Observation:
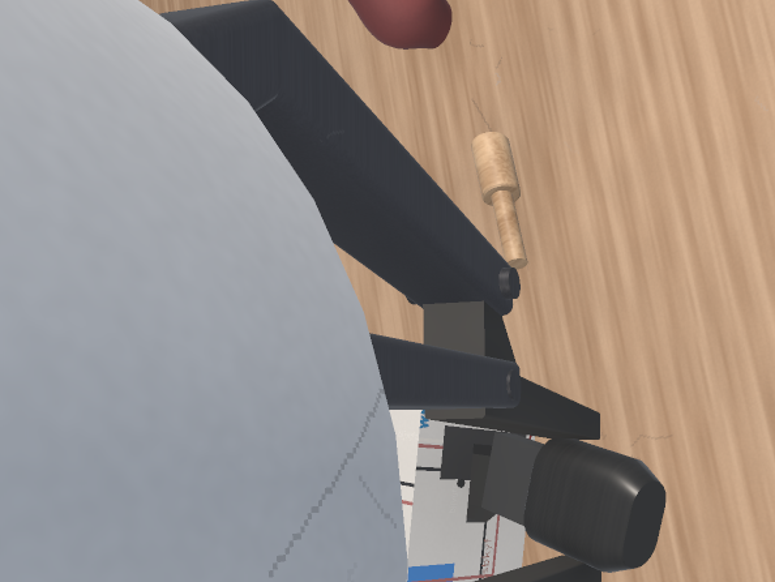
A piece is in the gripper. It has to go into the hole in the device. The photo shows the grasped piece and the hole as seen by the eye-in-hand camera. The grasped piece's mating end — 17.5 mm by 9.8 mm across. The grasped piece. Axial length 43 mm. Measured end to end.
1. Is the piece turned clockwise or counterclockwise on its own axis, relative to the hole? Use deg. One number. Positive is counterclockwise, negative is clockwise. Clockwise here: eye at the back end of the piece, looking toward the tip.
2

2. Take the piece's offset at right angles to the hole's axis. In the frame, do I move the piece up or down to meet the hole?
down

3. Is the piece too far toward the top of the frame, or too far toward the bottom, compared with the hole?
Too far toward the top

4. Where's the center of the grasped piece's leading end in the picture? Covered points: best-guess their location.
[503, 470]

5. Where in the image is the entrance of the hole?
[486, 484]

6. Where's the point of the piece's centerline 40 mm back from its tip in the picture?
[634, 520]

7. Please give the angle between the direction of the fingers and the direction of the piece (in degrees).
66°

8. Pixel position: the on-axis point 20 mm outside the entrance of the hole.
[550, 495]

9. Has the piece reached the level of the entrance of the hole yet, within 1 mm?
no

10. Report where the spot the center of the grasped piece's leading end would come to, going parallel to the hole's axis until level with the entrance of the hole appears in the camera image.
[488, 467]

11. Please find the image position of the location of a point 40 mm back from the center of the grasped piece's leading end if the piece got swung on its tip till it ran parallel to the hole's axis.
[643, 492]

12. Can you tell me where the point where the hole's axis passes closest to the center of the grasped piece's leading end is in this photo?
[501, 486]
